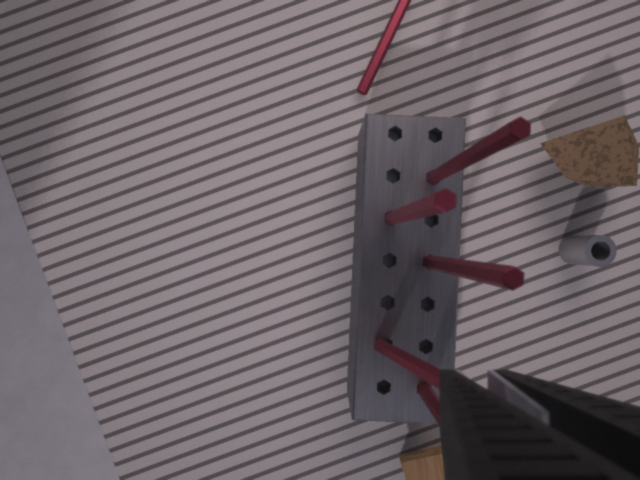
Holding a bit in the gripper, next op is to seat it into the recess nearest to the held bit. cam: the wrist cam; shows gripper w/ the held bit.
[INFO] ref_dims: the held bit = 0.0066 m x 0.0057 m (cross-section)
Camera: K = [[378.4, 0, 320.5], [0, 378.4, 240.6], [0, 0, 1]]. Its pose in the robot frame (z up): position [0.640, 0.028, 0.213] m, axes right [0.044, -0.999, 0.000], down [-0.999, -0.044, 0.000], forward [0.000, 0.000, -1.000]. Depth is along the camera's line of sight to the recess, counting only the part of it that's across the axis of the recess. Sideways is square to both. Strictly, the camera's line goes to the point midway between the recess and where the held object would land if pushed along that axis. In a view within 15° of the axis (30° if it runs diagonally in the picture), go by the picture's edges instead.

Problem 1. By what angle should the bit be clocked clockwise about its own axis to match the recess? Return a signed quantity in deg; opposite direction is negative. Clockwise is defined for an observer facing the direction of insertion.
2.5
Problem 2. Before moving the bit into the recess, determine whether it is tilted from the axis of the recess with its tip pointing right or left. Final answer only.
Left
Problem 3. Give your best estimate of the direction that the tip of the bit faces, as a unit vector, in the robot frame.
[-0.08, 0.19, -0.98]
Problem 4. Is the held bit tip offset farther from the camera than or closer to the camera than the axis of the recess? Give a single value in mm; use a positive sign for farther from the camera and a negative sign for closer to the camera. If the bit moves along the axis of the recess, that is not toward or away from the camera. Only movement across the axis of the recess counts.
-1.5
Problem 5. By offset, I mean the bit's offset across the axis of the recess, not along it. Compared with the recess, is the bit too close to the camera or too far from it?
Too close
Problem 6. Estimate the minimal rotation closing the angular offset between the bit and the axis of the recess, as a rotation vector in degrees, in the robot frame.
[-11, -5, 0]
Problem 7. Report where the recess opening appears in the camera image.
[385, 344]
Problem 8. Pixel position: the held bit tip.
[379, 345]
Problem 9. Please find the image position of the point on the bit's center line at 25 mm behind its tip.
[401, 357]
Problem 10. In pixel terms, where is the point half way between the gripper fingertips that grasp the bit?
[473, 397]
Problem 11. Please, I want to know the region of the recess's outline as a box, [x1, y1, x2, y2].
[378, 337, 392, 352]
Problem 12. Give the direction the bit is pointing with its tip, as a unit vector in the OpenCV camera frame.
[-0.20, 0.07, 0.98]
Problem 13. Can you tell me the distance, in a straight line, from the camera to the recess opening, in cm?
18.5 cm
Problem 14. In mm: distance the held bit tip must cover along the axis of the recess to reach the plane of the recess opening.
0.7 mm
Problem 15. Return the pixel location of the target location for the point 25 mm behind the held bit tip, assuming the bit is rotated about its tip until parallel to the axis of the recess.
[389, 362]
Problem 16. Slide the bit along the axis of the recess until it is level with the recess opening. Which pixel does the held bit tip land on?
[379, 344]
